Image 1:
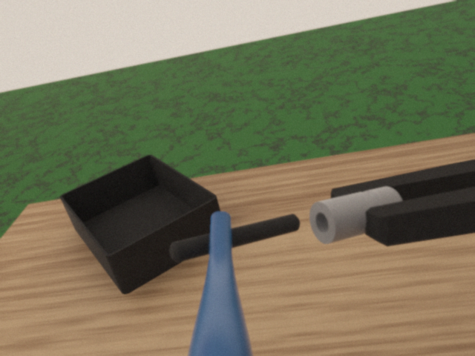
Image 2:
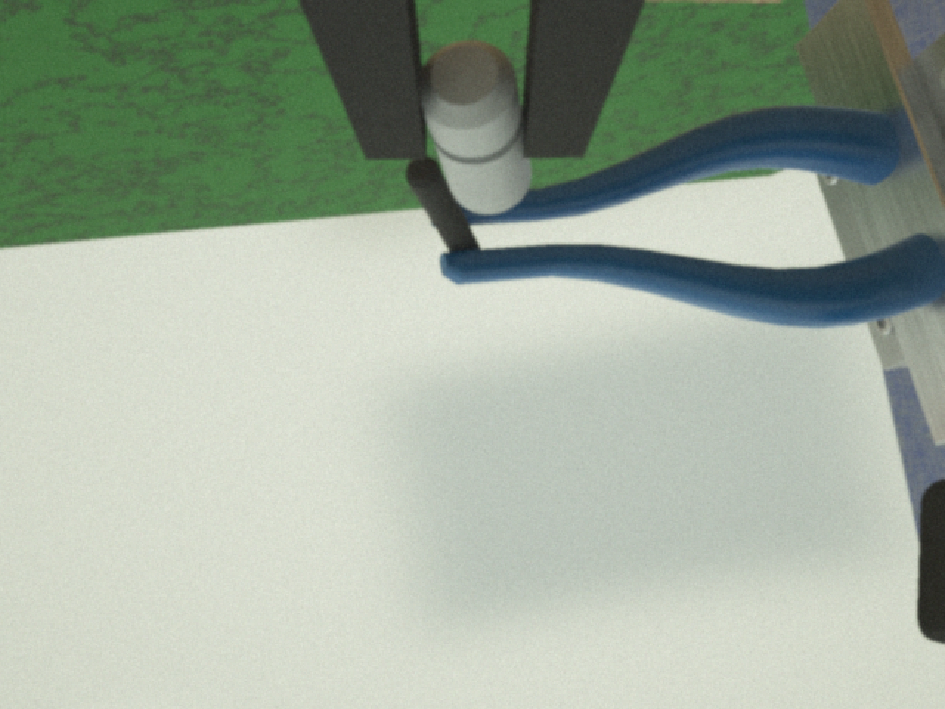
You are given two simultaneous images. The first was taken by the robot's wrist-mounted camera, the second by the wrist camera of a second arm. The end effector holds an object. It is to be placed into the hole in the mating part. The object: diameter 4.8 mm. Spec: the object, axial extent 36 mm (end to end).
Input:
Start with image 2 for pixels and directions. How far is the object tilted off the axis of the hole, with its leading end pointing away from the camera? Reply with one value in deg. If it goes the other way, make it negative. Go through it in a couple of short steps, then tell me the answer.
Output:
Leading end at x=420, y=168
20 mm back along its center line: x=454, y=229
If it were straight, that would be at x=444, y=227
The difference has a component of 5.4 px toward the camera
At about 5.99 px/mm, that's 5.4 / 5.99 = 0.9 mm
Its tail end leans asin(0.9 / 20) = 3° that way, so its leading end points away from the camera
Answer: 3
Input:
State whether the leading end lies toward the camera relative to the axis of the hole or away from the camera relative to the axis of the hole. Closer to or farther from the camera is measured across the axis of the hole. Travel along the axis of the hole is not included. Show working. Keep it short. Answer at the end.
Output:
Image 2: leading end at x=420, y=168, hole at x=489, y=175
Image 1: leading end at x=296, y=221, hole at x=321, y=222
Let g be the gap along the axis, d the offset away from image 2's camera, and s the offset to the right in image 2
s ≈ -8.4 mm
In image 2 it looks -3.2 mm out along the axis: 0.45 g - 0.89 d - 0.07 s = -3.2
In image 1 it looks 6.4 mm out along the axis: 0.83 g + 0.37 d - 0.41 s = 6.4
Solving: g = 1.4 mm, d = 4.9 mm
Answer: away
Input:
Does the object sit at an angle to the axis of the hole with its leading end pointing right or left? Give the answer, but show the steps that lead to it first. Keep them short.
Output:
Leading end at x=420, y=168
20 mm back along its center line: x=454, y=229
If it were straight, that would be at x=444, y=227
The difference has a component of 8.8 px right
At about 6.52 px/mm, that's 8.8 / 6.52 = 1.3 mm
Its tail end leans asin(1.3 / 20) = 4° that way, so its leading end points left
Answer: left
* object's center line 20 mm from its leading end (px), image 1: x=232, y=238
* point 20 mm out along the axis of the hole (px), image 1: x=251, y=240
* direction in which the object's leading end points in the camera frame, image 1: [0.86, -0.15, 0.49]
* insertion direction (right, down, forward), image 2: [-0.12, -0.27, -0.95]
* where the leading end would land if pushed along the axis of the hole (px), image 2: x=418, y=164
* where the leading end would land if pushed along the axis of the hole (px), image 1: x=300, y=220
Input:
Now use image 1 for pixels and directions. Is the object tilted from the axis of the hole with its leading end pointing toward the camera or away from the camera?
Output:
away
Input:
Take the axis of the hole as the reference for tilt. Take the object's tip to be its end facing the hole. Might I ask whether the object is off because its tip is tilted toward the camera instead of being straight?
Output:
No
